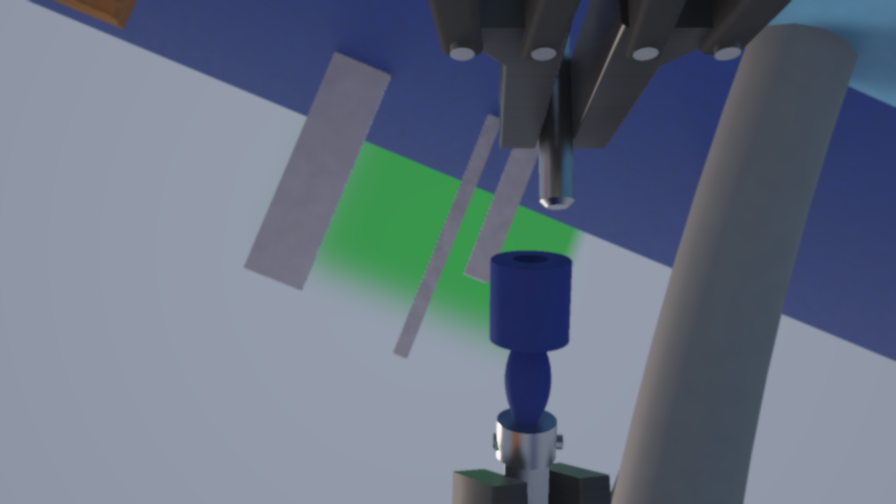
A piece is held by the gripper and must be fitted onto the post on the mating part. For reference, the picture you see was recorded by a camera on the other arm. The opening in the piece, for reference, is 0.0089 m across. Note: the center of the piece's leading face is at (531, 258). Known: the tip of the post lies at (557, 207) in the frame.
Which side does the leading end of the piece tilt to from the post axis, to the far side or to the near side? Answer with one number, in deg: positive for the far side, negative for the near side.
-21
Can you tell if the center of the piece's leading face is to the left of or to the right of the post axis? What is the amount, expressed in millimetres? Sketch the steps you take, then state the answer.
Leading end at (531, 258), post at (557, 207)
Gap along the axis ≈ 14.0 mm
Pushed straight on, it lands at (530, 202)
Its miss has a component of 27.2 px left
Scale that way ≈ 4.06 px/mm
Offset = 27.2 / 4.06 = 6.7 mm
Answer: left, 6.7 mm
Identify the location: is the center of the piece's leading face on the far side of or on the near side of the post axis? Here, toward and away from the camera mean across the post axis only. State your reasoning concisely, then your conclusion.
Leading end at (531, 258), post at (557, 207)
Gap along the axis ≈ 14.0 mm
Pushed straight on, it lands at (530, 202)
Its miss has a component of 5.7 px to the near side
Scale that way ≈ 0.91 px/mm
Offset = 5.7 / 0.91 = 6.3 mm
Answer: near side
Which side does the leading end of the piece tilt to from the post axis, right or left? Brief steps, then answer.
Leading end at (531, 258)
50 mm back along its center line: (526, 447)
If it were straight, that would be at (535, 473)
The difference has a component of 10.7 px left
At about 4.13 px/mm, that's 10.7 / 4.13 = 2.6 mm
Its back end leans asin(2.6 / 50) = 3° that way, so its leading end points right
Answer: right
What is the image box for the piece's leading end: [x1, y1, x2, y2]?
[490, 250, 572, 268]
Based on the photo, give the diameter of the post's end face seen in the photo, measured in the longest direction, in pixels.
22 px
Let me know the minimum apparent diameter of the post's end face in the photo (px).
5 px
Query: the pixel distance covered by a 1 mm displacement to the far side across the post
0.9
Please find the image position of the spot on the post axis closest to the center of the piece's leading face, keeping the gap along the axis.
(558, 261)
